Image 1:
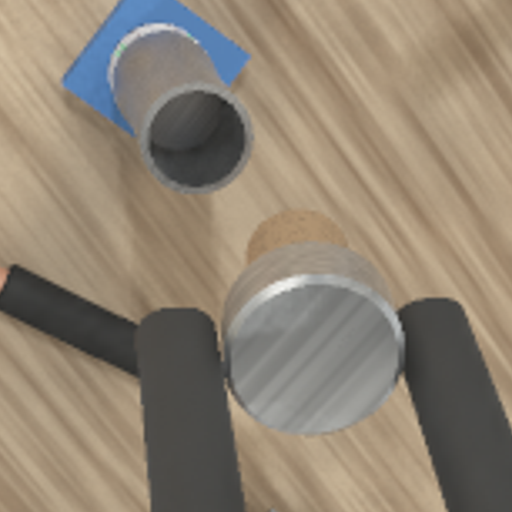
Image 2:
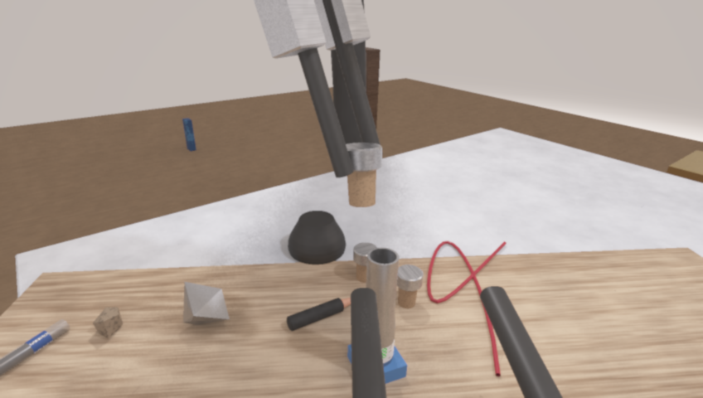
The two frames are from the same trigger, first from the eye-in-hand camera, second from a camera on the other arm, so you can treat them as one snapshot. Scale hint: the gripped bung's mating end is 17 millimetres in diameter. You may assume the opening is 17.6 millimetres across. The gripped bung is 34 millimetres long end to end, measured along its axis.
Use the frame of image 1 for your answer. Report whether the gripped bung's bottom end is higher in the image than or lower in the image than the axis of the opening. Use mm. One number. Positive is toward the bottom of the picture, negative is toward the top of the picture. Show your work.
Tip at [297, 257], opening at [197, 139]
Gap along the axis ≈ 39.7 mm
Pushed straight in, it lands at [257, 196]
Its miss has a component of 58.1 px toward the bottom of the picture
Scale that way ≈ 5.43 px/mm
Offset = 58.1 / 5.43 = 10.7 mm
Final answer: 10.7
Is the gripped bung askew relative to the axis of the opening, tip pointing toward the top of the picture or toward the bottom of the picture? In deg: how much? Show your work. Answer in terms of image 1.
Tip at [297, 257]
30 mm back along its center line: [312, 345]
If it were straight, that would be at [338, 319]
The difference has a component of 25.8 px toward the bottom of the picture
At about 7.17 px/mm, that's 25.8 / 7.17 = 3.6 mm
Its rear end leans asin(3.6 / 30) = 7° that way, so its tip points toward the top of the picture
Final answer: 7° up
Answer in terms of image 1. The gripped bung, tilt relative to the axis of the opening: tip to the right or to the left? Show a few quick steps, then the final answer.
Tip at [297, 257]
30 mm back along its center line: [312, 345]
If it were straight, that would be at [338, 319]
The difference has a component of 24.6 px to the left
At about 7.44 px/mm, that's 24.6 / 7.44 = 3.3 mm
Its rear end leans asin(3.3 / 30) = 6° that way, so its tip points to the right
Final answer: Right
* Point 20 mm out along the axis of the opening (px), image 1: [210, 162]
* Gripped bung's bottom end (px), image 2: [362, 203]
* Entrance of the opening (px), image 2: [383, 256]
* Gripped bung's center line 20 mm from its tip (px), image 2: [361, 170]
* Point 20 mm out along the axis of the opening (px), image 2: [384, 229]
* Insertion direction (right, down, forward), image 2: [-0.02, 0.90, 0.44]
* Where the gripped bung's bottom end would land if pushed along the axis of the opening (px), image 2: [360, 259]
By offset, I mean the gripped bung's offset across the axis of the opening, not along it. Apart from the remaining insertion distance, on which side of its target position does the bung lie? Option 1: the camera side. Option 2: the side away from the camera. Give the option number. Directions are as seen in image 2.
1
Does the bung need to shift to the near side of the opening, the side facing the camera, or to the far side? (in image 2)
far
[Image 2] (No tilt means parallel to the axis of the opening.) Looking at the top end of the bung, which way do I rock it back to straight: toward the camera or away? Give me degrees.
Toward the camera, 9°
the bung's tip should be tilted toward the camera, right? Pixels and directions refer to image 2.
no
